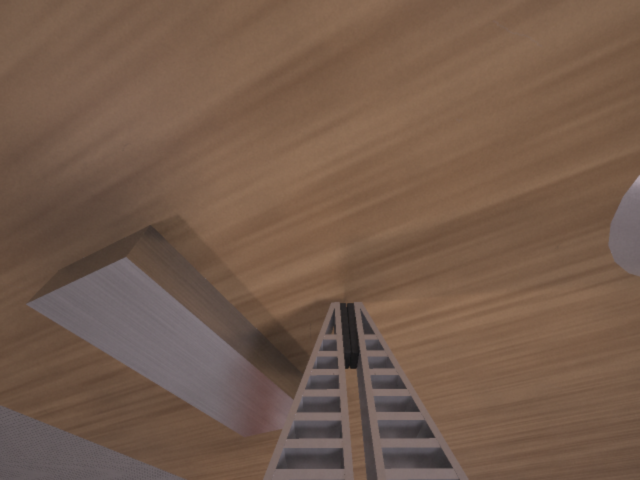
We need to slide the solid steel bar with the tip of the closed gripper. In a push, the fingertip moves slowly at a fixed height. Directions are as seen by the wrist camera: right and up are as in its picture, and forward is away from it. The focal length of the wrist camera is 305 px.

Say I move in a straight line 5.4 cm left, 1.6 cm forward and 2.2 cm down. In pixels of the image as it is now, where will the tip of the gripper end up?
(217, 352)

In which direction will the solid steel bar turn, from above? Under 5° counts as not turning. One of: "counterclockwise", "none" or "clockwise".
none
